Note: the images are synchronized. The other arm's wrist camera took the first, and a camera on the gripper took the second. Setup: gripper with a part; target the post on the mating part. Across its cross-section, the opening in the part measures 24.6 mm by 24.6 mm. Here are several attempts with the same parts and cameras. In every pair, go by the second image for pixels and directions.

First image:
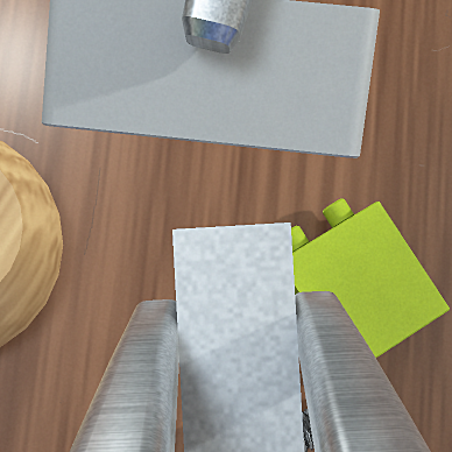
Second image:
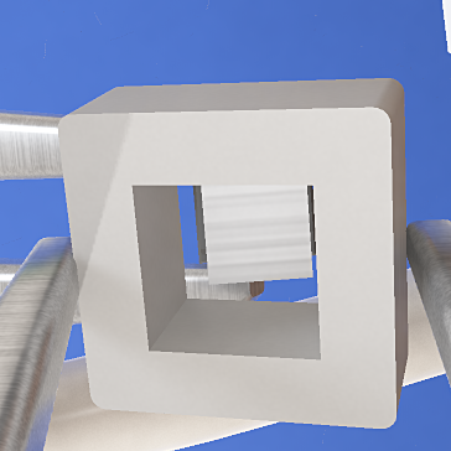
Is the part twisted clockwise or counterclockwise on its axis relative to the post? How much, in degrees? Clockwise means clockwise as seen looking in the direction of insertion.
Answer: clockwise, 2 deg
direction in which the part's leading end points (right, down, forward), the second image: [0.29, -0.32, 0.90]

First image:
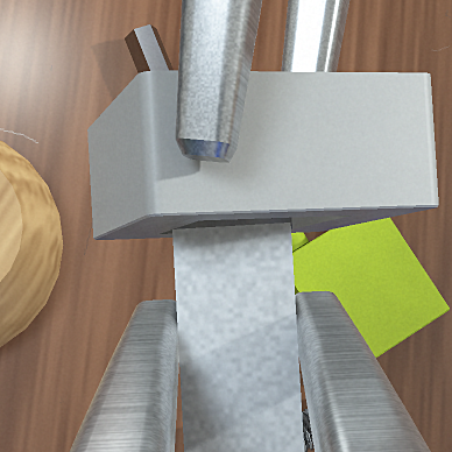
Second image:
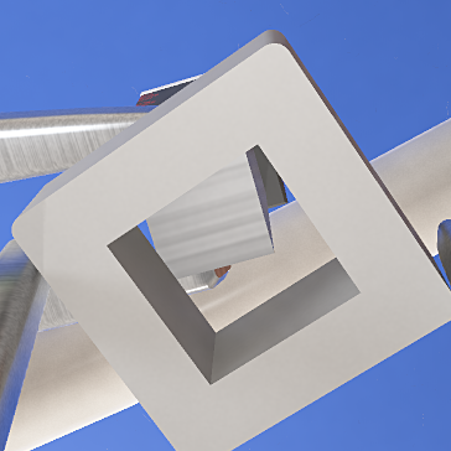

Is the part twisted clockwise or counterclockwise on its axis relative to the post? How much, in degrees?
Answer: counterclockwise, 19 deg
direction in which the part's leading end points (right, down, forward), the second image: [0.08, -0.28, 0.96]

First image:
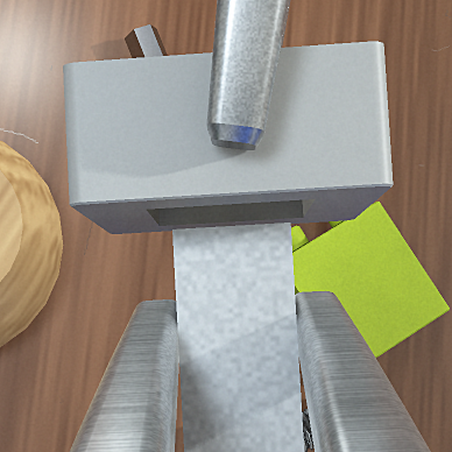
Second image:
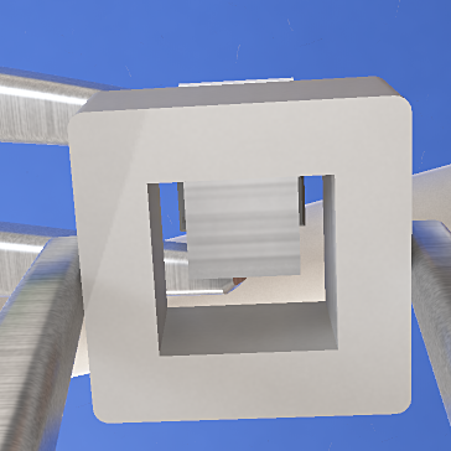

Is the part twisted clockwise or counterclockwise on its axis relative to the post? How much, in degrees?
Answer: 0 deg
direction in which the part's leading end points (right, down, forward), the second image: [0.05, -0.27, 0.96]

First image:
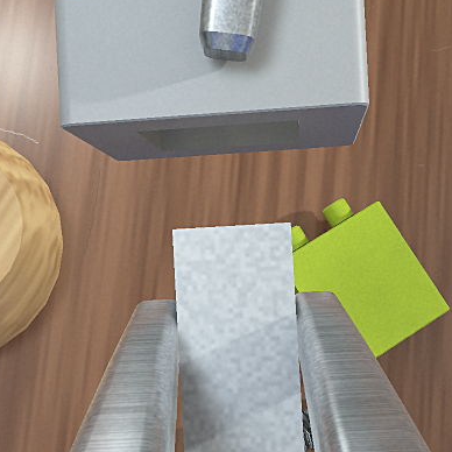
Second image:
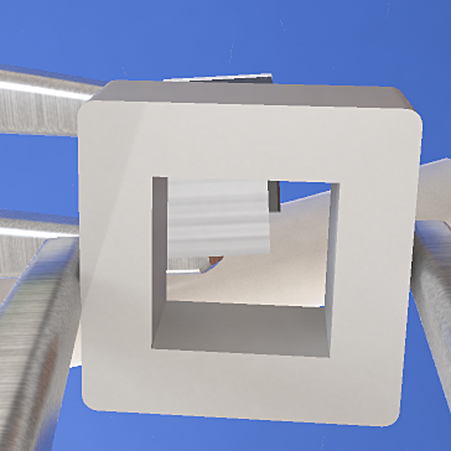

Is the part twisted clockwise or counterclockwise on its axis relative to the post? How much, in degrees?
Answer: clockwise, 4 deg
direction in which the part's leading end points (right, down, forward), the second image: [0.10, -0.28, 0.95]

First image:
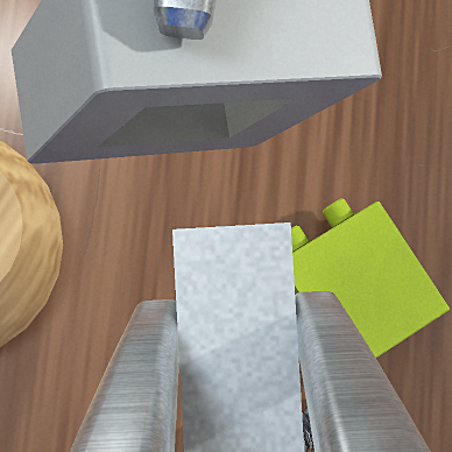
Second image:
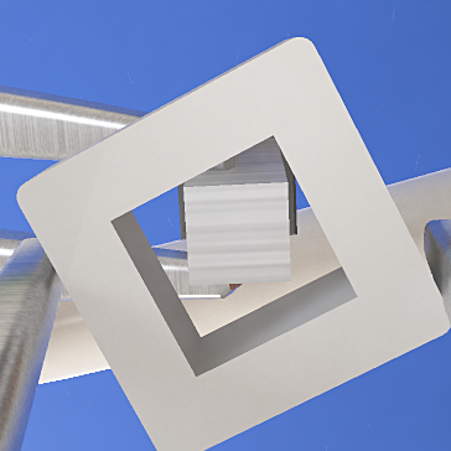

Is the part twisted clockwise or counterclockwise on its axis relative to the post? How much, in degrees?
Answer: counterclockwise, 25 deg
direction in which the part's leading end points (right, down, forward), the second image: [0.06, -0.18, 0.98]
